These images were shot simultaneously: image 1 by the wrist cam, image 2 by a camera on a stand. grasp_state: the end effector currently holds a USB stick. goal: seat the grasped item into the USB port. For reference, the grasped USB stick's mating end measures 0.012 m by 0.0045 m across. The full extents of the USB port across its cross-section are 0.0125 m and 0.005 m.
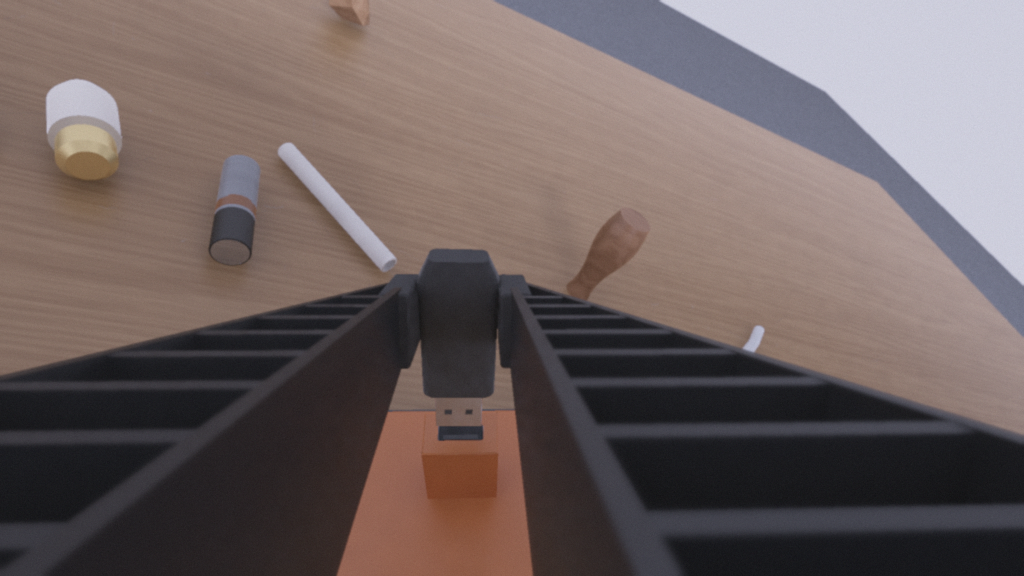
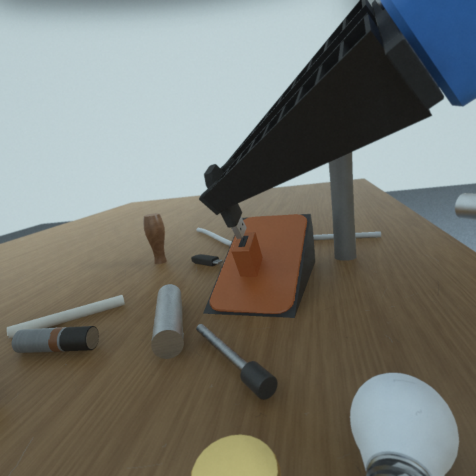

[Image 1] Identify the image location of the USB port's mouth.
[460, 432]
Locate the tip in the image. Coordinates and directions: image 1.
[459, 420]
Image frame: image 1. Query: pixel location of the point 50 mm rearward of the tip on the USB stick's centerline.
[458, 262]
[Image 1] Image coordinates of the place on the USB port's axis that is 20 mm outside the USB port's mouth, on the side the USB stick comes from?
[458, 389]
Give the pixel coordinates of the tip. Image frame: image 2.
[241, 233]
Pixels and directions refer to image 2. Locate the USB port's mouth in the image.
[243, 241]
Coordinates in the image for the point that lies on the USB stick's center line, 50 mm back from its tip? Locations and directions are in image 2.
[211, 171]
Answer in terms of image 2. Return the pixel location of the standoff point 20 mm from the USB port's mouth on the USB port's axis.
[236, 218]
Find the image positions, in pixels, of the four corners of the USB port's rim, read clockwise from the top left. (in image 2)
[242, 235], [248, 235], [244, 247], [238, 247]
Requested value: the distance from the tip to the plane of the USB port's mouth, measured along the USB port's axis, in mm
7.3 mm
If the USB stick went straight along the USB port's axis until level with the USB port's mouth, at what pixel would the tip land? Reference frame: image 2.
[244, 241]
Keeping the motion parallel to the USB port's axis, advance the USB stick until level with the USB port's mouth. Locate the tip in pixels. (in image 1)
[459, 434]
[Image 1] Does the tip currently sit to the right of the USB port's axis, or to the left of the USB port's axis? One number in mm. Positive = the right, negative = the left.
-0.3
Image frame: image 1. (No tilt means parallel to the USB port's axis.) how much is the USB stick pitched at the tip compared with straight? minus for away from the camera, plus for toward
+9°
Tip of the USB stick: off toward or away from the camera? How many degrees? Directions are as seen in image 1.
Toward, 9°
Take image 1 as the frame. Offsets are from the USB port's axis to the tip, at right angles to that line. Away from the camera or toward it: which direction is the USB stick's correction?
Away from the camera.
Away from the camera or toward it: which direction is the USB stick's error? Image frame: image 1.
Toward the camera.
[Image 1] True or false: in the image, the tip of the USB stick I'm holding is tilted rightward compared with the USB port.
False
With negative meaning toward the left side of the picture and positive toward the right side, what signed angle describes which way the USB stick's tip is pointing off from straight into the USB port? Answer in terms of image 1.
-2°
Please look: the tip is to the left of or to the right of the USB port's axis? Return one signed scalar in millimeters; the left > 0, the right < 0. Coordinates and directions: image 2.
-0.6
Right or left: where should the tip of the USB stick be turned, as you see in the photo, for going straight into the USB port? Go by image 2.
left
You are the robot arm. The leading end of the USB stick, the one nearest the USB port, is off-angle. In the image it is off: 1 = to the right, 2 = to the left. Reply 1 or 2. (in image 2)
1
